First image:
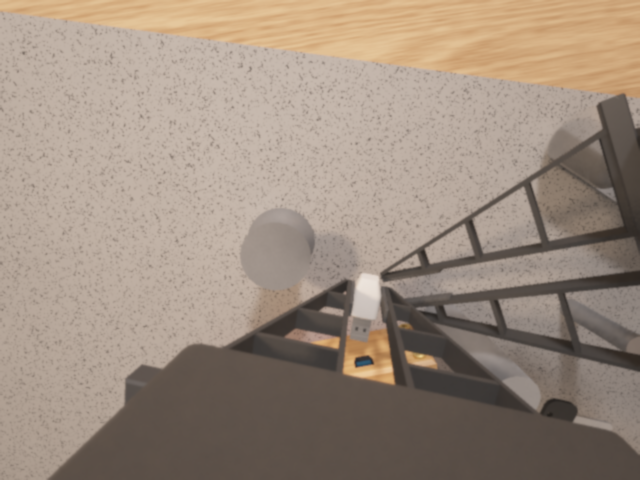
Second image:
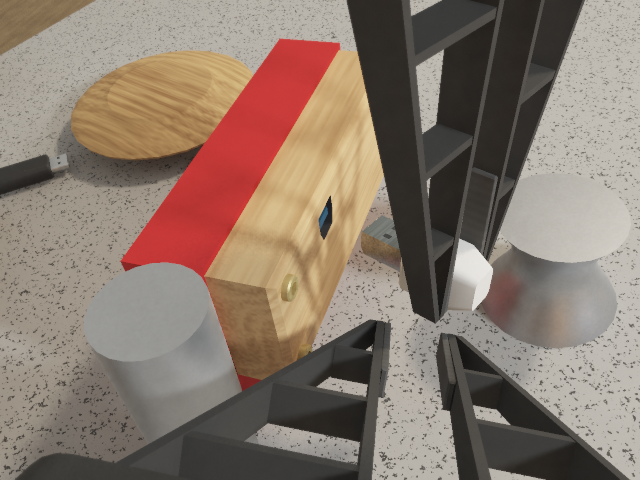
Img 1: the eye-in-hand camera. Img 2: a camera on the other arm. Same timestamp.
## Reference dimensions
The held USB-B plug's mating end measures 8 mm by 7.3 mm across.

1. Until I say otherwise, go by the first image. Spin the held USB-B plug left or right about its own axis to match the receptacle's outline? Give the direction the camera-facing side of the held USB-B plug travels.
Right
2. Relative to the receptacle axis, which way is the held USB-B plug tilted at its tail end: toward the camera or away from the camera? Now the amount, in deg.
3° away
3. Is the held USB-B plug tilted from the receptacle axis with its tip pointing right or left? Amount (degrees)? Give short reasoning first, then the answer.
Tip at (358, 337)
20 mm back along its center line: (366, 296)
If it were straight, that would be at (351, 297)
The difference has a component of 15.0 px right
At about 2.25 px/mm, that's 15.0 / 2.25 = 6.7 mm
Its tail end leans asin(6.7 / 20) = 20° that way, so its tip points left
Final answer: 20° left
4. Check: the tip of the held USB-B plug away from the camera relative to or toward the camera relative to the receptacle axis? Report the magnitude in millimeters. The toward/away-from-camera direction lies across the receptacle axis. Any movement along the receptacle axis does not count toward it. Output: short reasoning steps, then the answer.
The first image: tip at (358, 337), receptacle at (363, 361)
The second image: tip at (370, 235), receptacle at (326, 219)
Let g be the gap along the axis, d the offset away from the first image's camera, and s the offset to the right in the first image
s ≈ -0.3 mm
In the first image it looks 10.4 mm out along the axis: 0.83 g + 0.56 d = 10.4
In the second image it looks 2.0 mm across the axis (down is positive): 0.73 d + 0.68 s = 2.0
Solving: g = 10.5 mm, d = 3.0 mm
Final answer: 3.0 mm away
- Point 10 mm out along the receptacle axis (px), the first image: (359, 341)
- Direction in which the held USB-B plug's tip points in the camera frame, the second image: [-0.77, -0.40, 0.49]
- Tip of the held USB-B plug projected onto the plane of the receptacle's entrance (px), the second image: (327, 228)
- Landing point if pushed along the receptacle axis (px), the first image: (362, 357)
